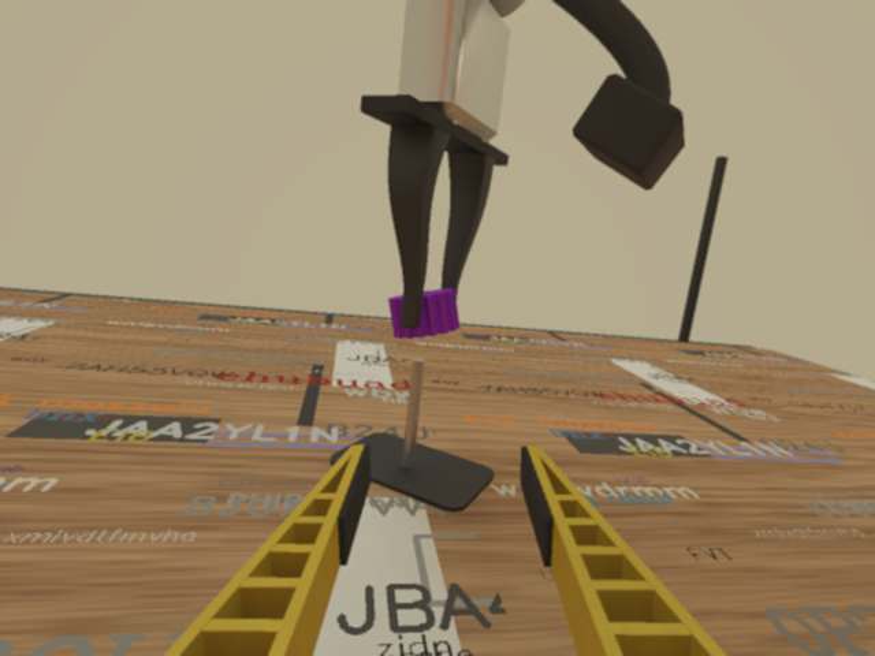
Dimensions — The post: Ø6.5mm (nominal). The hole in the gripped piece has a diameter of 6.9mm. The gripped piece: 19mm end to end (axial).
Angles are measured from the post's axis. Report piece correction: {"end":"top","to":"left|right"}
{"end":"top","to":"right"}

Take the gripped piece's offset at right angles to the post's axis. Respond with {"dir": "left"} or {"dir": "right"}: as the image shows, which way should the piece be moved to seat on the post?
{"dir": "left"}

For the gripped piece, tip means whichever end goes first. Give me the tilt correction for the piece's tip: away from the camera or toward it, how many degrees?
Away from the camera, 2°

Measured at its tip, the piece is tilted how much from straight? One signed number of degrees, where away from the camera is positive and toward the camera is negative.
-2°
